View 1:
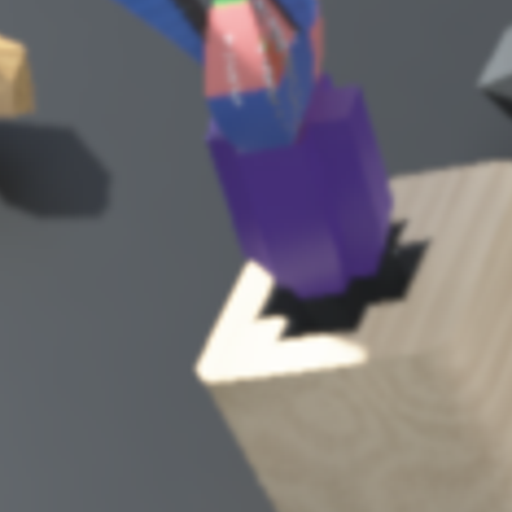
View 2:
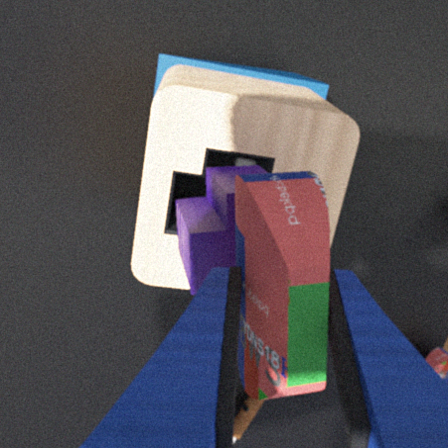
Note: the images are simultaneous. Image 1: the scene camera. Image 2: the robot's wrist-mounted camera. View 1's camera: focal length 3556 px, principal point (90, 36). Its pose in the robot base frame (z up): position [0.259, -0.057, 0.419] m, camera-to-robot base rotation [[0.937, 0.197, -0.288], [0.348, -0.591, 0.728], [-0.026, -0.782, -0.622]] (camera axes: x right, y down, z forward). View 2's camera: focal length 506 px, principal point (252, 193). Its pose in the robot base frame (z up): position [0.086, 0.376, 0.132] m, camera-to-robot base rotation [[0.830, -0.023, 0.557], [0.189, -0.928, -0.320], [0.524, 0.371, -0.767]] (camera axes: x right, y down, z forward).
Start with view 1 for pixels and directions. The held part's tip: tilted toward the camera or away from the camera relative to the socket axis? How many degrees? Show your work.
If it were straight, the held part would be seen about 59° from end-on
It's seen about 62° from end-on
Its rear end leans 62 - 59 = 3° away from the camera, so its tip points toward the camera
=> toward, 3°
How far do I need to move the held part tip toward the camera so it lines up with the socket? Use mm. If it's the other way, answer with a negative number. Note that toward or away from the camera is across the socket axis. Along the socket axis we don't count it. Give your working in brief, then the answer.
View 1: tip at (331, 268), socket at (341, 281)
View 2: tip at (226, 211), socket at (229, 211)
Let g be the gap along the axis, d the offset away from view 1's camera, and s the offset to the right in view 1
s ≈ -0.5 mm
In view 1 it looks 2.5 mm out along the axis: 0.86 g + 0.52 d = 2.5
In view 2 it looks -0.1 mm out along the axis: 0.38 g - 0.89 d - 0.23 s = -0.1
Solving: g = 2.2 mm, d = 1.2 mm
=> 1.2
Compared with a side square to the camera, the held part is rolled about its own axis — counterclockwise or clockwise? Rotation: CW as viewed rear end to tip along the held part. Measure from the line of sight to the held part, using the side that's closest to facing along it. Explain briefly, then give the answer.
Across its tip, its midline runs from (284, 274) to (379, 261)
Square to the camera, that would run from (283, 282) to (379, 253)
So it's rolled about 19° clockwise
=> clockwise
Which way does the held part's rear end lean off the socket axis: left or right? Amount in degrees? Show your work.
Tip at (331, 268)
30 mm back along its center line: (279, 101)
If it were straight, that would be at (251, 117)
The difference has a component of 32.1 px right
At about 6.6 px/mm, that's 32.1 / 6.6 = 4.9 mm
Its rear end leans asin(4.9 / 30) = 9° that way, so its tip points left
=> right, 9°
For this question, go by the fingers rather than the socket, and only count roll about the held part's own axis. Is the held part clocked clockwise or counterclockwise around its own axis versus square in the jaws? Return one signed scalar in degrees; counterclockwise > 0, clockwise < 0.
1
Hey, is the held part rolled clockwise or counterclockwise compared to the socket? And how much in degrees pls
counterclockwise, 10°
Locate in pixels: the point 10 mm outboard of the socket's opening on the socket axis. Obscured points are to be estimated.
(315, 231)
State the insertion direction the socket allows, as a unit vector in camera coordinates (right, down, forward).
[0.43, 0.79, 0.43]
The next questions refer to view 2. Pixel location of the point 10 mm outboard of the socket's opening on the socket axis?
(233, 229)
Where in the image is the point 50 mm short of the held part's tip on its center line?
(303, 321)
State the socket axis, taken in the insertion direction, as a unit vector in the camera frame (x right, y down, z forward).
[-0.11, -0.34, 0.93]
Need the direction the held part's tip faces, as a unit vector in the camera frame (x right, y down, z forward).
[-0.24, -0.24, 0.94]
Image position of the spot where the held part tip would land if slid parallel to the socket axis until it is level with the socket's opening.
(225, 207)
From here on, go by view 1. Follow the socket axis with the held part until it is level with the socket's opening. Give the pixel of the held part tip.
(337, 278)
